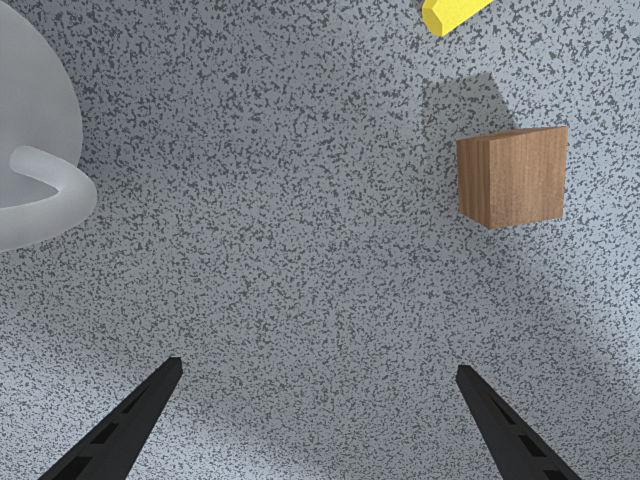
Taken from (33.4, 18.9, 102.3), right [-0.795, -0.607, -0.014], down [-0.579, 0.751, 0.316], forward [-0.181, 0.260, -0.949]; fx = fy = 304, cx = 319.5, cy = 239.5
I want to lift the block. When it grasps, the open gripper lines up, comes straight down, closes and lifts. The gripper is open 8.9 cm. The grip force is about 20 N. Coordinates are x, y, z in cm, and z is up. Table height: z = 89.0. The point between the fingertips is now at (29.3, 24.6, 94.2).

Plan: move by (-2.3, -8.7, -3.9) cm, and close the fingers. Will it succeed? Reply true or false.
true
